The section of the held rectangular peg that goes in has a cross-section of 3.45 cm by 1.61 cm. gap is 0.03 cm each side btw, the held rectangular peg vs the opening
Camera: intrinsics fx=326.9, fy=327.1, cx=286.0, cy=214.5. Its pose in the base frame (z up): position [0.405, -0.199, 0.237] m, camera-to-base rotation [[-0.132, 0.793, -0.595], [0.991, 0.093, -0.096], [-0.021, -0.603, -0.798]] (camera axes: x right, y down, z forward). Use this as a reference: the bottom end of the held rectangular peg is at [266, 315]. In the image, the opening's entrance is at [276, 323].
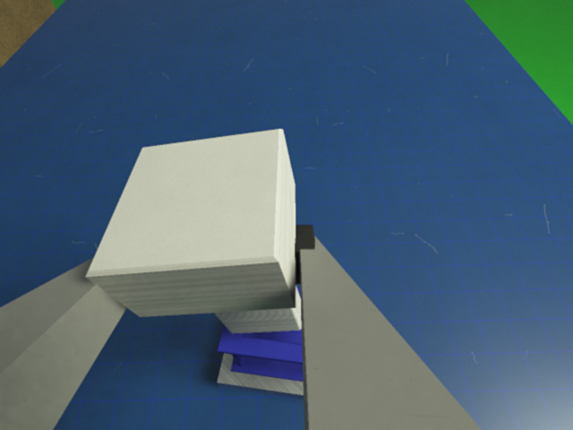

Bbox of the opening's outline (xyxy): [241, 304, 310, 344]
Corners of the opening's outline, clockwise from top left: [247, 304], [310, 312], [307, 344], [241, 335]
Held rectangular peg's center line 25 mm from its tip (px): [253, 293]
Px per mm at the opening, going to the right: 1.9
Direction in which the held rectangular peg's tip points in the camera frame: [0.17, 0.62, 0.77]
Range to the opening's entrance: 18.4 cm
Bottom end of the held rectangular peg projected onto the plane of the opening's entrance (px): [268, 326]
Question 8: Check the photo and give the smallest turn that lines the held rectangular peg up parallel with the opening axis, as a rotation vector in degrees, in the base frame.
[-9, 1, 0]
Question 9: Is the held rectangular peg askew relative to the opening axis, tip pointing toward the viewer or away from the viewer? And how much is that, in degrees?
3.3° toward
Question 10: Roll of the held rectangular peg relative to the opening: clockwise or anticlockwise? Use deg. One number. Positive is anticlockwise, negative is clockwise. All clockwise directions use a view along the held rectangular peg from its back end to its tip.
7.1
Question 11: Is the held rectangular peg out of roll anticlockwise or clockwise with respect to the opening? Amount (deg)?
7.1° anticlockwise
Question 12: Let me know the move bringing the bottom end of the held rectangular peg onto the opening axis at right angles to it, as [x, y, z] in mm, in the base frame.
[-2.1, 4.2, 0.0]
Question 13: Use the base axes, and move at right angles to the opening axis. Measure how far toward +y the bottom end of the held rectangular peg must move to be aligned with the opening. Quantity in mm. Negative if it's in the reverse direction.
4.2
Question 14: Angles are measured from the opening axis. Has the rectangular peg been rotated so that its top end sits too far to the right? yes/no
no
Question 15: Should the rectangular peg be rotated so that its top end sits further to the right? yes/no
yes
